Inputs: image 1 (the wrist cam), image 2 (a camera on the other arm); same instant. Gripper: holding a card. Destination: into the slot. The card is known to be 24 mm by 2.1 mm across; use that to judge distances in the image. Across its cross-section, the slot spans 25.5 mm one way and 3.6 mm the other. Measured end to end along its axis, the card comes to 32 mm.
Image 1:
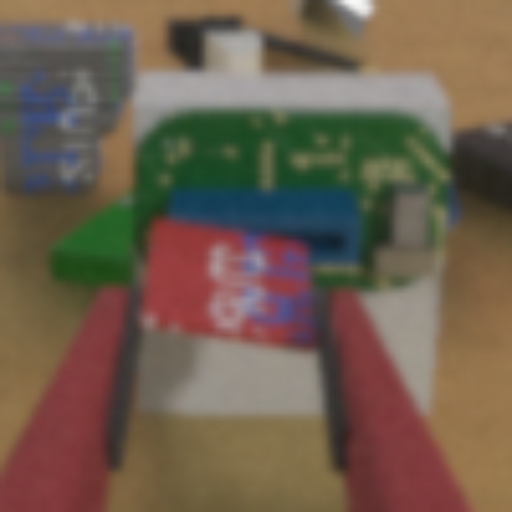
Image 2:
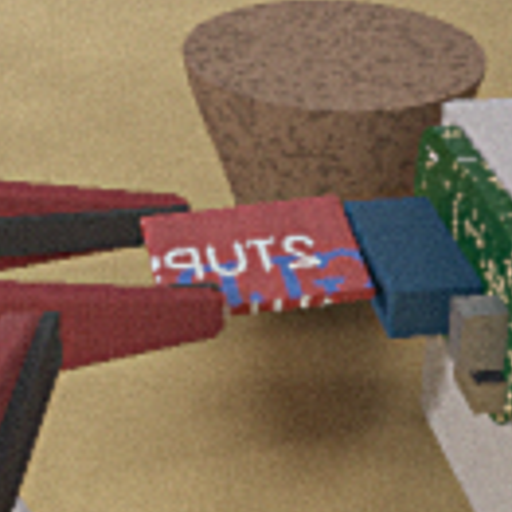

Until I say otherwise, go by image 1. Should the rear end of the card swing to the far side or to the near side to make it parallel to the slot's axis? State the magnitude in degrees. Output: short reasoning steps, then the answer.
Leading end at (228, 236)
30 mm back along its center line: (228, 327)
If it were straight, that would be at (228, 316)
The difference has a component of 11.1 px to the far side
At about 6.67 px/mm, that's 11.1 / 6.67 = 1.7 mm
Its rear end leans asin(1.7 / 30) = 3° that way, so its leading end points to the near side
So: Near side, 3 degrees
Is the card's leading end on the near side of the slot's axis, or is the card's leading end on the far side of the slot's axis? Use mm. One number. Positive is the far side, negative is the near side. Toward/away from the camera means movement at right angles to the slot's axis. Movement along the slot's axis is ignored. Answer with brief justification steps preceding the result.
Image 1: leading end at (228, 236), slot at (264, 243)
Image 2: leading end at (354, 244), slot at (365, 267)
Let g be the gap along the axis, d the offset away from image 1's camera, and s the offset to the right in image 1
s ≈ -5.5 mm
In image 1 it looks -1.4 mm out along the axis: 0.37 g + 0.93 d + 0.03 s = -1.4
In image 2 it looks 1.4 mm out along the axis: 0.97 g + 0.11 d - 0.22 s = 1.4
Solving: g = 0.4 mm, d = -1.5 mm
So: -1.5
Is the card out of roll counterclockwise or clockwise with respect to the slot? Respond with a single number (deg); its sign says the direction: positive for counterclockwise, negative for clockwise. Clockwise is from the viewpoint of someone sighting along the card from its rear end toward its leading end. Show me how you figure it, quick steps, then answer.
Across its leading end, its midline runs from (153, 224) to (303, 249)
Matched to the slot, that would run from (152, 236) to (305, 237)
So it's rolled about 10° clockwise
So: -10
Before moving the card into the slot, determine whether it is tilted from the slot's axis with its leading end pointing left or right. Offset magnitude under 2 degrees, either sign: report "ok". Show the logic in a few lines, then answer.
Leading end at (228, 236)
30 mm back along its center line: (228, 327)
If it were straight, that would be at (228, 316)
The difference has a component of 0.3 px left
At about 7.36 px/mm, that's 0.3 / 7.36 = 0.0 mm
Its rear end leans asin(0.0 / 30) = 0° that way
So: ok
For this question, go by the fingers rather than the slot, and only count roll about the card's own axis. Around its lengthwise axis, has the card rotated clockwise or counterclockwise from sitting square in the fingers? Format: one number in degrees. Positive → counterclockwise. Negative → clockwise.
-10
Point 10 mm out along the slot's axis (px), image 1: (265, 267)
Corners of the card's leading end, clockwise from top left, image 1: (154, 218), (305, 243), (302, 255), (152, 230)
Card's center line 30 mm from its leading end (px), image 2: (165, 267)
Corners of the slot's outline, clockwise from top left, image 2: (345, 220), (387, 297), (385, 319), (344, 240)
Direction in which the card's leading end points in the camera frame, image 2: [0.98, -0.11, 0.18]
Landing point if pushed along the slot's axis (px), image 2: (356, 244)
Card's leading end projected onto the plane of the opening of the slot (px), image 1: (228, 236)
